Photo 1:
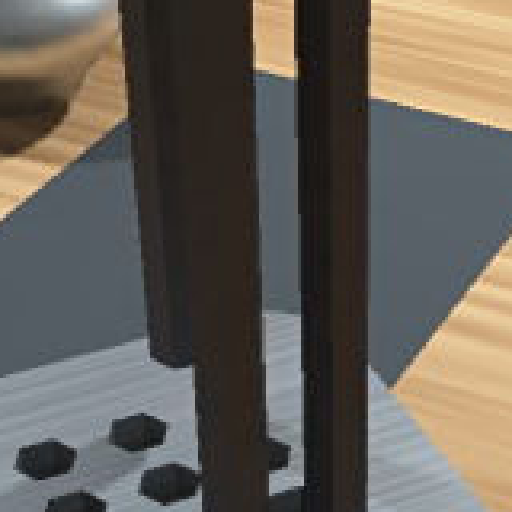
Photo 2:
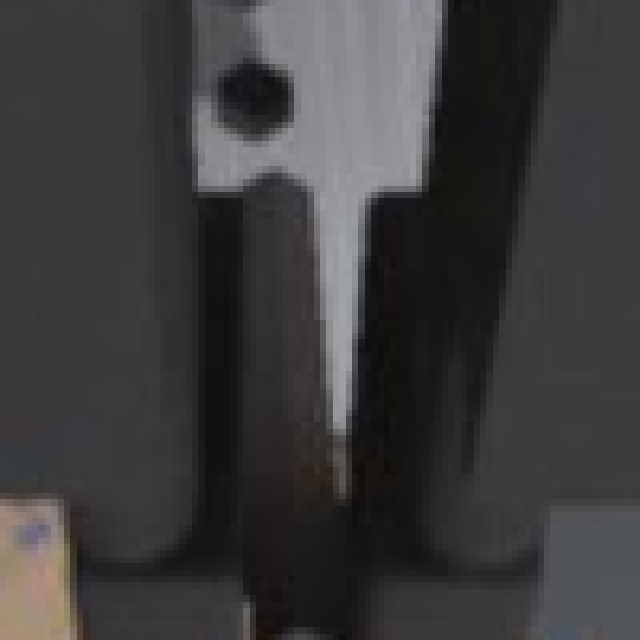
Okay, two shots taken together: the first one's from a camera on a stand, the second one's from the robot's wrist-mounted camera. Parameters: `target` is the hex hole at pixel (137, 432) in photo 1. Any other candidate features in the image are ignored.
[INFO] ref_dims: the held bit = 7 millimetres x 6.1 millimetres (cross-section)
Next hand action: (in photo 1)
Turn the held bit 5° anticlockwise, as seen from its rear end. Move the held bit 5.5 mm to the left and 3.1 mm toward the viewer. Then guide it straight in.
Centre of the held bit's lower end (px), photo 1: (181, 354)
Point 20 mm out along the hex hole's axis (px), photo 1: (125, 285)
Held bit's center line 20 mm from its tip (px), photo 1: (169, 199)
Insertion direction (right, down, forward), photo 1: [-0.02, 0.81, 0.58]
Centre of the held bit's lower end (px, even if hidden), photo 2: (273, 207)
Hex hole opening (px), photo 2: (253, 100)
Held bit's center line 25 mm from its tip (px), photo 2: (280, 324)
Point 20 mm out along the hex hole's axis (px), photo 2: (250, 183)
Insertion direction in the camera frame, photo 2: [0.02, -0.50, 0.87]
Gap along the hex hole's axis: 8.1 mm
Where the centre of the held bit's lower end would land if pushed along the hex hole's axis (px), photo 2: (274, 173)
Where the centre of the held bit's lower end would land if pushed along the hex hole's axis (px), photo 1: (185, 411)
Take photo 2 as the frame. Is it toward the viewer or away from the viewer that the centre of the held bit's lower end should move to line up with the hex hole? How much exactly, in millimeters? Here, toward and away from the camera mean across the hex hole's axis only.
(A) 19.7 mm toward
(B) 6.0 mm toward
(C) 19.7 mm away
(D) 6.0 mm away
B
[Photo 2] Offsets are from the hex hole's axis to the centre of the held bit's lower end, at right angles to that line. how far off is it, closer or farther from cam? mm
farther, 6.0 mm
